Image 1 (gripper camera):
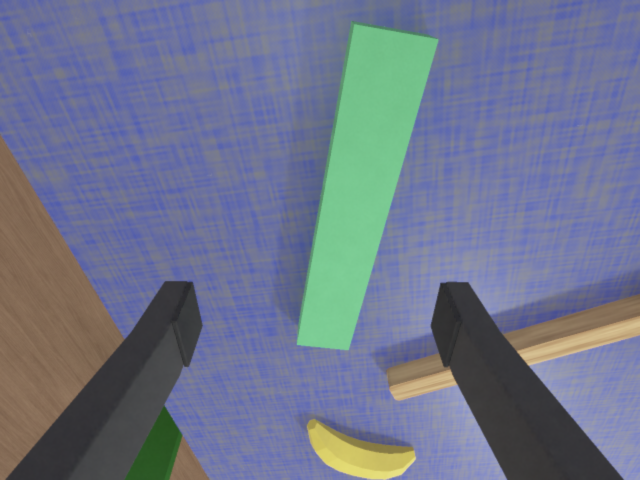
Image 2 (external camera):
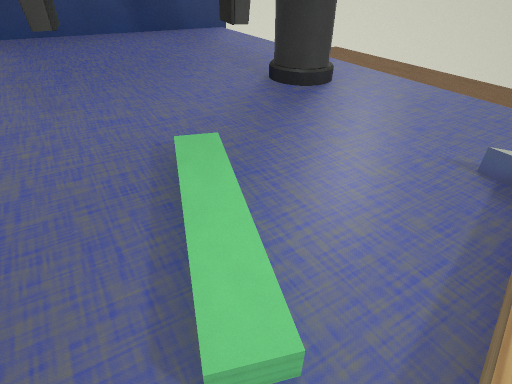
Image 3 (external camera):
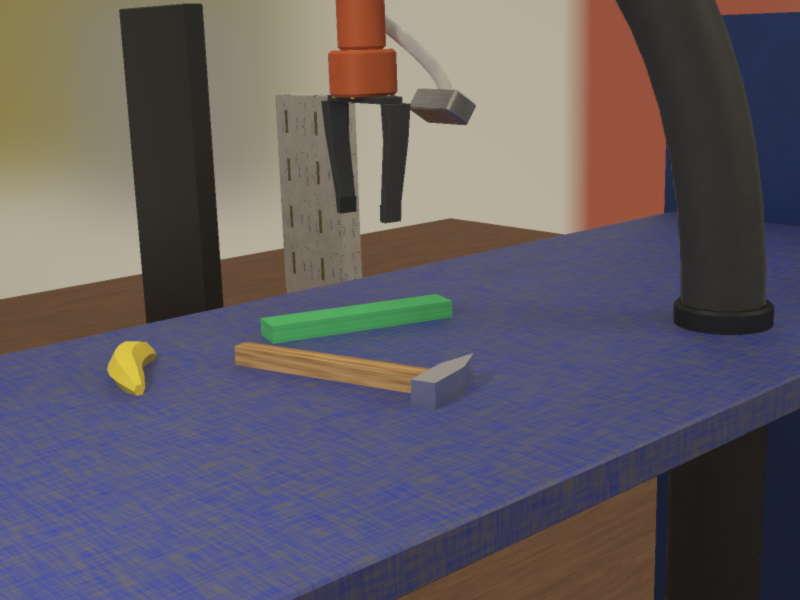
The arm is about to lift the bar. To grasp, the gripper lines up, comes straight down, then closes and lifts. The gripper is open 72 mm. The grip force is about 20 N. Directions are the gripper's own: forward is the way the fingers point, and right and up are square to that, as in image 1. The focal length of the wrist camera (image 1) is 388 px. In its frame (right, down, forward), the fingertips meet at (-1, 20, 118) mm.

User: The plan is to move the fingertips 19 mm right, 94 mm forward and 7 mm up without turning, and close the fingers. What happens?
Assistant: It's held firmly, and lifts cleanly.
